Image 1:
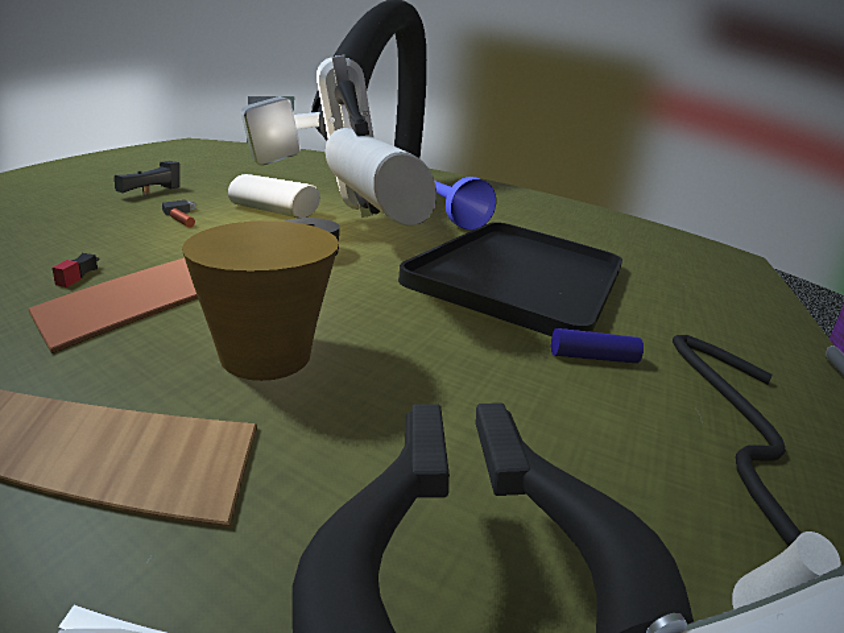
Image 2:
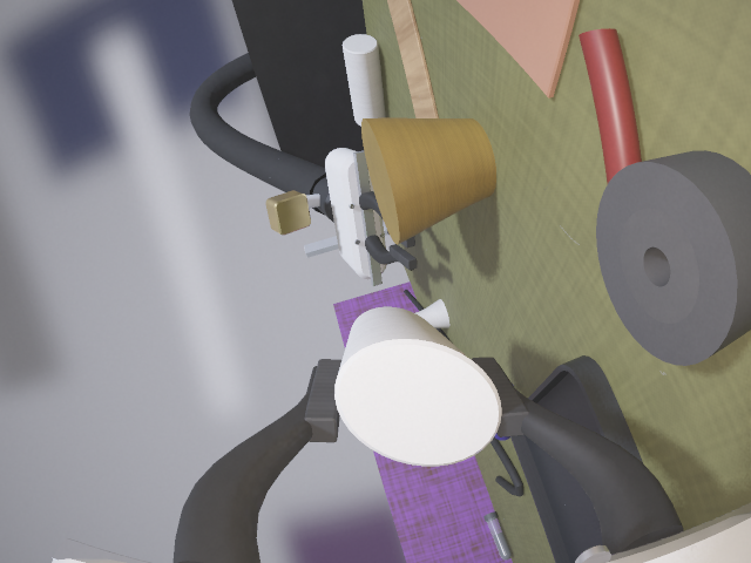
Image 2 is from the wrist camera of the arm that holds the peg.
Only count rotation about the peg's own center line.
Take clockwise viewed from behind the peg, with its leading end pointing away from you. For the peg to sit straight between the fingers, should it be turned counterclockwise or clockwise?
Counterclockwise
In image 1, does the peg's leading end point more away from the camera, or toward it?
Toward
